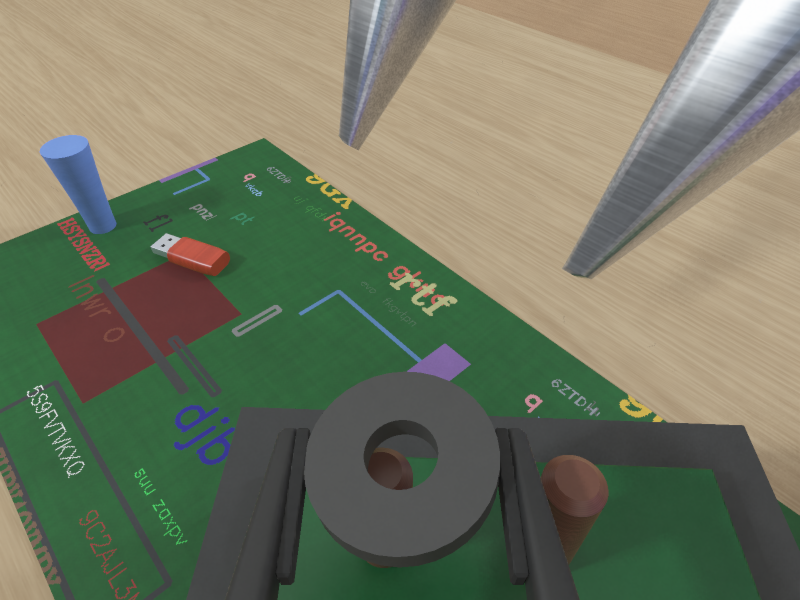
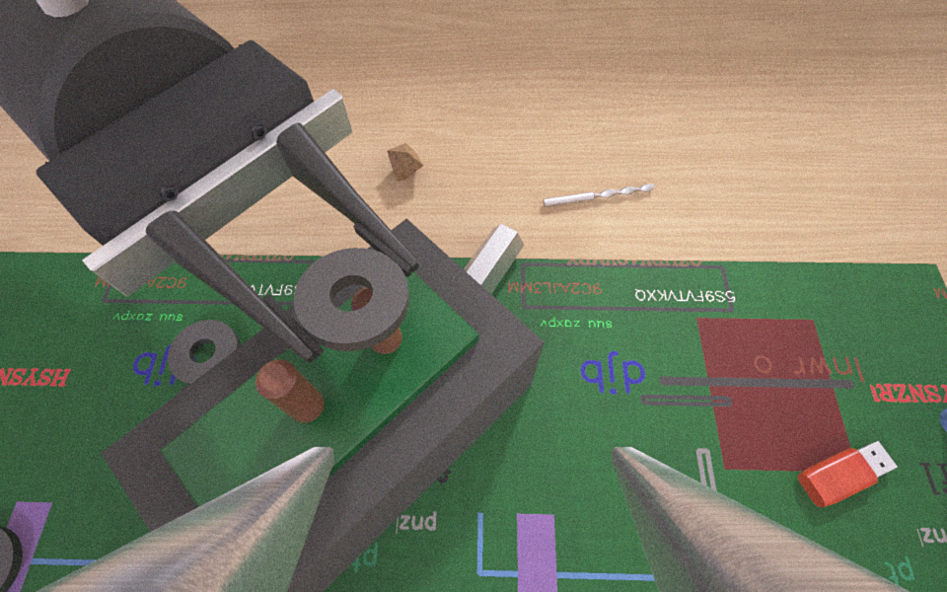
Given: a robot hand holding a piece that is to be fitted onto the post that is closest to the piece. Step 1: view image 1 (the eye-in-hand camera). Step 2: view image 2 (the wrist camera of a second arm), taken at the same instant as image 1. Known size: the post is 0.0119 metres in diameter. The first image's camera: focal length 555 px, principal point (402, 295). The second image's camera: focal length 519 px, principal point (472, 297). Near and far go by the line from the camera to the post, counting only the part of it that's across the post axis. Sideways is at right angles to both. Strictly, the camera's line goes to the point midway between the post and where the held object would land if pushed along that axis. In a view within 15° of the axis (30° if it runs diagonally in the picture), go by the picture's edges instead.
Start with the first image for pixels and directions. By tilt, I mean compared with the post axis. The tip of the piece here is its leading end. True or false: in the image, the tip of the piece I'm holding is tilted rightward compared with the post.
True

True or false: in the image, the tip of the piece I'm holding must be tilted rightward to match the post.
False

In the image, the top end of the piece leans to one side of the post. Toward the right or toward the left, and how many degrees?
Toward the left, 5.5°

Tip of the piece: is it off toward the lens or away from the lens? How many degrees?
Away from the lens, 2.0°

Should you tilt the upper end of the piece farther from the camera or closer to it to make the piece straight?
farther

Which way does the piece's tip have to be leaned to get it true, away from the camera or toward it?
Toward

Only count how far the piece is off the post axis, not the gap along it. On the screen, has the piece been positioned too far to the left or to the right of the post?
It has been positioned too far to the right.

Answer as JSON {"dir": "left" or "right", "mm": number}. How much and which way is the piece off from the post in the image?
{"dir": "right", "mm": 4.2}

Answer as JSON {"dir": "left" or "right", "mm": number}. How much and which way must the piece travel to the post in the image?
{"dir": "left", "mm": 4.2}

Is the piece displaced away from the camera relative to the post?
No
